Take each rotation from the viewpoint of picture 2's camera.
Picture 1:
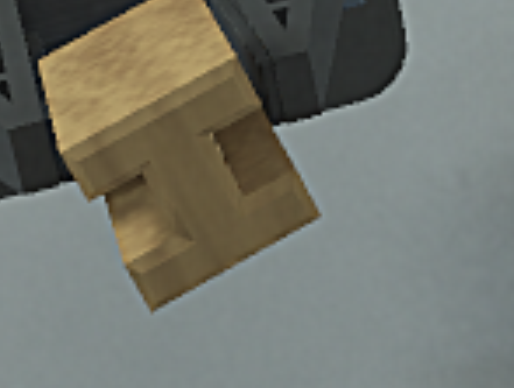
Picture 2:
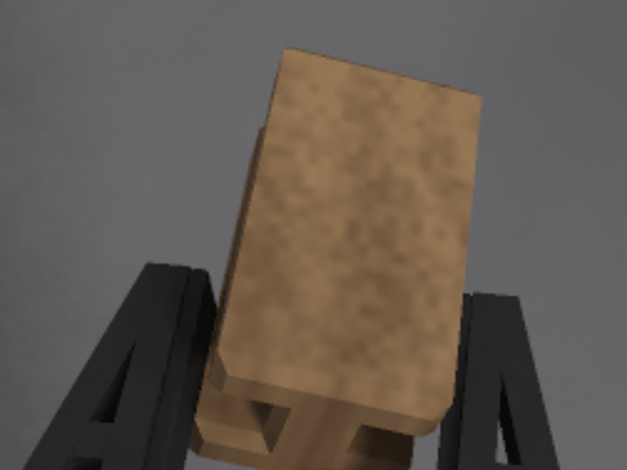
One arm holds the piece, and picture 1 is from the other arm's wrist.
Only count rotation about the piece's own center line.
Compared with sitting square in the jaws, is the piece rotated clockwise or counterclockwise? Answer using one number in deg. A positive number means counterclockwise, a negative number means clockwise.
-15
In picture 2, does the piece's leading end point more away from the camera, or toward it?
away
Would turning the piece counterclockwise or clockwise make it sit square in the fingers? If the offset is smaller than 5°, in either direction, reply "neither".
counterclockwise
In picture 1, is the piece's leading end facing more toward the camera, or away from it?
toward
